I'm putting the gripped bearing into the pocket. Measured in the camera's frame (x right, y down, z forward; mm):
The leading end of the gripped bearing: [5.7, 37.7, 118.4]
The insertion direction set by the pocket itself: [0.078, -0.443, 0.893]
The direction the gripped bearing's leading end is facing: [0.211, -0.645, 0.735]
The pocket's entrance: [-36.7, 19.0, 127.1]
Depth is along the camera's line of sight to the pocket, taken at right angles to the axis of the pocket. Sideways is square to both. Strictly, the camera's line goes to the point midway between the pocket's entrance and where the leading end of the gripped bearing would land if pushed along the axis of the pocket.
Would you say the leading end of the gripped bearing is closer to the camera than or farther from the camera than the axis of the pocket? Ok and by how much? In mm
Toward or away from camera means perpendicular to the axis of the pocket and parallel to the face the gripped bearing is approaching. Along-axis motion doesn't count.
Farther, 0.4 mm
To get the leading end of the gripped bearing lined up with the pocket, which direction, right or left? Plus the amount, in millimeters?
Left, 45.4 mm
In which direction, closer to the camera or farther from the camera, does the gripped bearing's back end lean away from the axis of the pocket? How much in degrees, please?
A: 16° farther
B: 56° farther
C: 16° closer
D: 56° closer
A
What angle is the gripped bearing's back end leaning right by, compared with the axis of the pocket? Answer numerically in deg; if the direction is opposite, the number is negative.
-4
